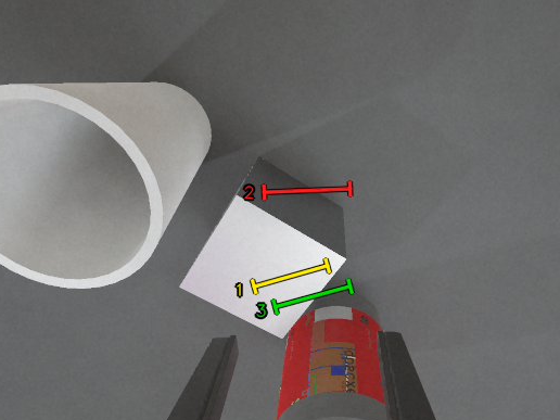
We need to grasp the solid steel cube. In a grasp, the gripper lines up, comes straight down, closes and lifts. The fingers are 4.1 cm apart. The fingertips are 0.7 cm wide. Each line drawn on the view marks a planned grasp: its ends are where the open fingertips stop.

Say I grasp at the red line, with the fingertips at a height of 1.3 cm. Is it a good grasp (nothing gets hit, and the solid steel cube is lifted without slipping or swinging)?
No.
